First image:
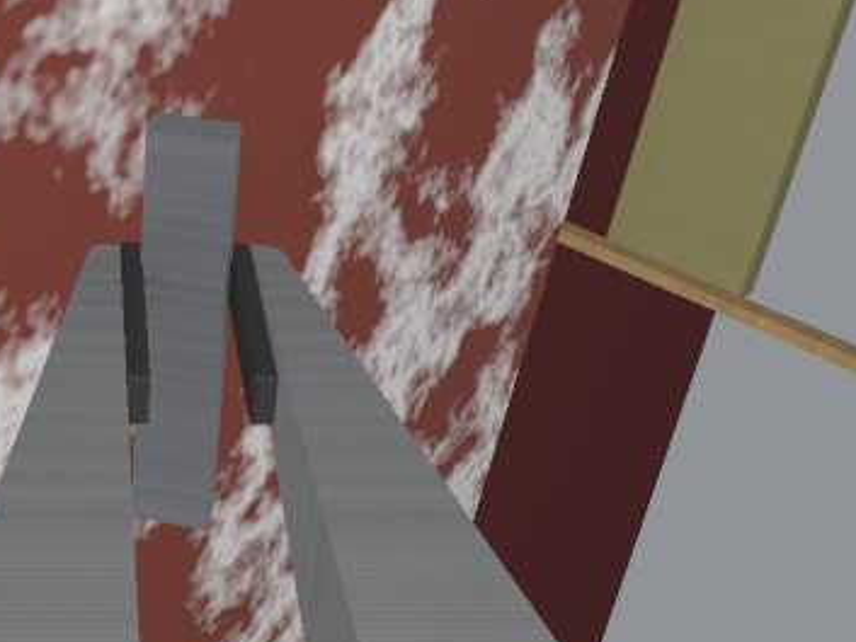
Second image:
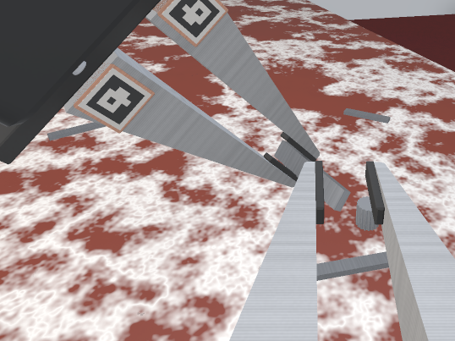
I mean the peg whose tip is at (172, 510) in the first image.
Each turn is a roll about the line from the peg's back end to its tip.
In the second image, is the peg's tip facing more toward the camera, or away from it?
toward
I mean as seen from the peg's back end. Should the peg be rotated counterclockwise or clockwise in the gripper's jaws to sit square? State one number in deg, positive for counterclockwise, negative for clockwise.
14
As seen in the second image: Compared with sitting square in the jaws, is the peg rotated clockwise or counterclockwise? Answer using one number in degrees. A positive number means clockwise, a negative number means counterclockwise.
-14
